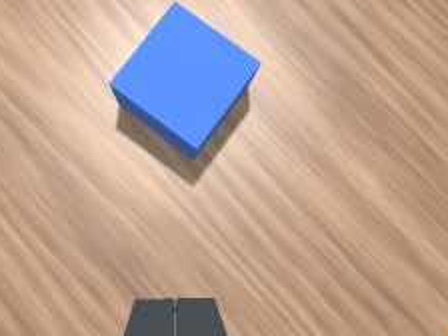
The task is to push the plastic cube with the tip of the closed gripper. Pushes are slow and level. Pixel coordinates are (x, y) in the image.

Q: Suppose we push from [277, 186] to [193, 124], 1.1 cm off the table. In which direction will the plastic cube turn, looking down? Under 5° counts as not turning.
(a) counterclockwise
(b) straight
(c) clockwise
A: c
